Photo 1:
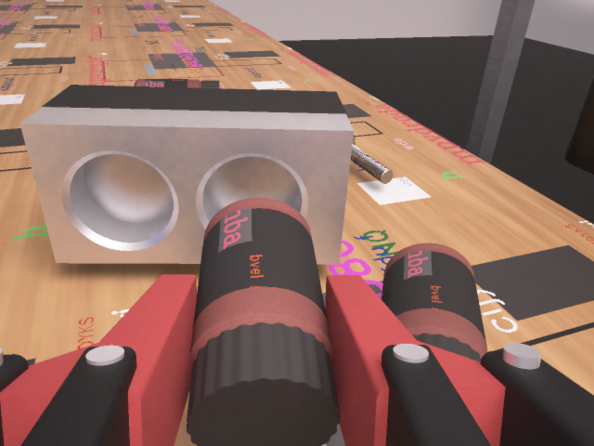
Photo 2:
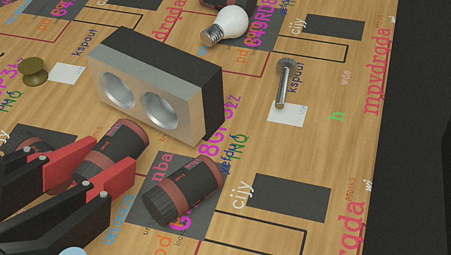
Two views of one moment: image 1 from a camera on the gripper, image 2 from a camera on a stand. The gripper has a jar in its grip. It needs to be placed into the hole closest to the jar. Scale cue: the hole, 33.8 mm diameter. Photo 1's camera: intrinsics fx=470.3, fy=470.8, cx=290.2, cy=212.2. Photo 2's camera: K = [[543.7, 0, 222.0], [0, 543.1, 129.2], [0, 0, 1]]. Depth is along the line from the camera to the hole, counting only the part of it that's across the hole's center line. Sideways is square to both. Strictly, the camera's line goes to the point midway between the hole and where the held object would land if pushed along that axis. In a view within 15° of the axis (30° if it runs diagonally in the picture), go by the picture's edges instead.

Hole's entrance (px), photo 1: (252,205)
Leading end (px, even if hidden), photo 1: (258,238)
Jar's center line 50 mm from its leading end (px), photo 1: (263,401)
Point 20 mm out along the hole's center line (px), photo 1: (250,237)
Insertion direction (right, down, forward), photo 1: [-0.05, -0.50, 0.86]
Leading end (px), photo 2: (134,130)
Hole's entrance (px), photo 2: (158,110)
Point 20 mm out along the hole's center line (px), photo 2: (142,126)
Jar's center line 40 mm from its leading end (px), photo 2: (100,170)
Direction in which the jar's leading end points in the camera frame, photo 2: [0.52, -0.70, 0.49]
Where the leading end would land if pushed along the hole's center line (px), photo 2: (159,106)
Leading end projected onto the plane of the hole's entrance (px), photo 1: (259,188)

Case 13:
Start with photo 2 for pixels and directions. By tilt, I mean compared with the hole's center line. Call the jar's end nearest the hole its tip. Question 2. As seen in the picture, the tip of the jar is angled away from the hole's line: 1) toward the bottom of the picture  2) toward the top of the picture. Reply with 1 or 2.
2

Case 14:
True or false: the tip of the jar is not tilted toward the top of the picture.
False

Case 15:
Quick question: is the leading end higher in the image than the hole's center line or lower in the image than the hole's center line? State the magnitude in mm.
Higher, 1.9 mm

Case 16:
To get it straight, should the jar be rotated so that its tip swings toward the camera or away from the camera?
Away from the camera

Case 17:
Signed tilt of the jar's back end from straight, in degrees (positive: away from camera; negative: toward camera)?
+3°

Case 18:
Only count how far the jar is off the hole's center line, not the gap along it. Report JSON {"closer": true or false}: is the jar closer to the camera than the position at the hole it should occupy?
{"closer": true}

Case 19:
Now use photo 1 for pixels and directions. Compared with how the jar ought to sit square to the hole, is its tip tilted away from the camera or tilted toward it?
Toward it
